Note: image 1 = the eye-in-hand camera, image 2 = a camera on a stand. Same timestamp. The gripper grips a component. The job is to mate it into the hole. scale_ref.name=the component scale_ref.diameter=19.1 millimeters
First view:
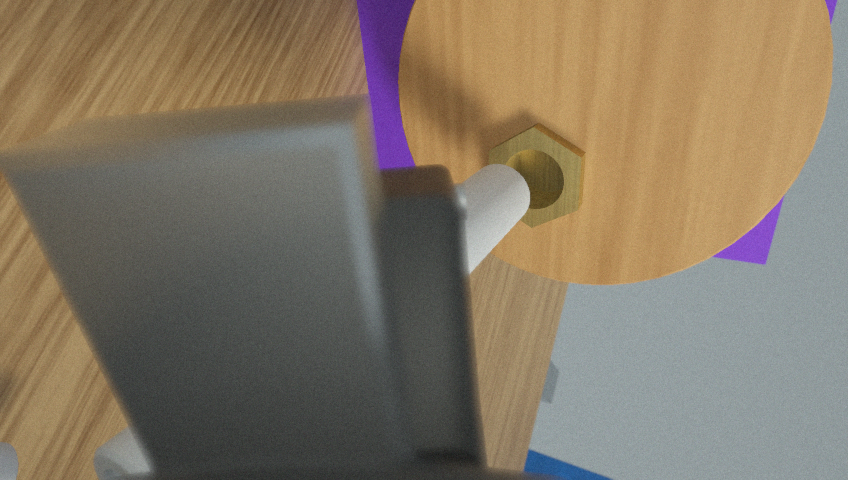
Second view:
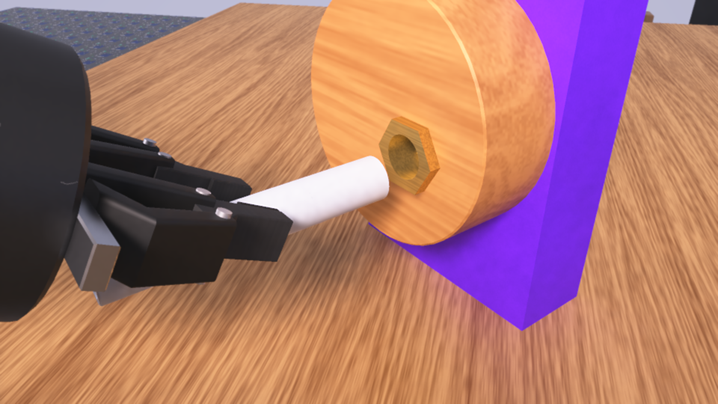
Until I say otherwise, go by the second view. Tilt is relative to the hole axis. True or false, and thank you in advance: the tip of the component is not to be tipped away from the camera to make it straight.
False
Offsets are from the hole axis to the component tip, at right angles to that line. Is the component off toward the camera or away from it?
away
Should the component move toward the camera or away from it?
toward
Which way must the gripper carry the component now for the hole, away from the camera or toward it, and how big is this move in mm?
Toward the camera, 3.1 mm.
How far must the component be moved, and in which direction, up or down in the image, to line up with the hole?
4.5 mm up
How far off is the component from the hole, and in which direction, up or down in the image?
4.5 mm down
